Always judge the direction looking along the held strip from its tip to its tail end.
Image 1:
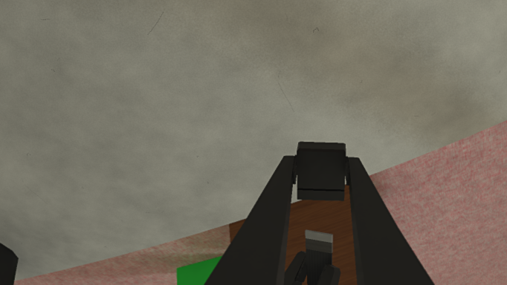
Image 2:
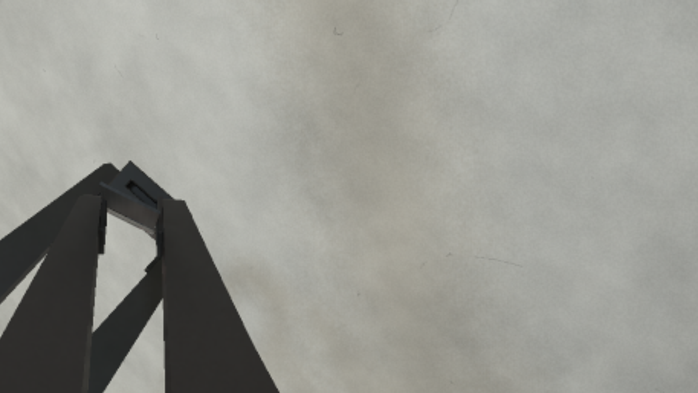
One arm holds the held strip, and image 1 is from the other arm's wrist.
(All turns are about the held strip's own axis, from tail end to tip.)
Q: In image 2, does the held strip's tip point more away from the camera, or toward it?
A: Away
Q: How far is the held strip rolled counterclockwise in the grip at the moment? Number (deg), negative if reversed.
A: 24
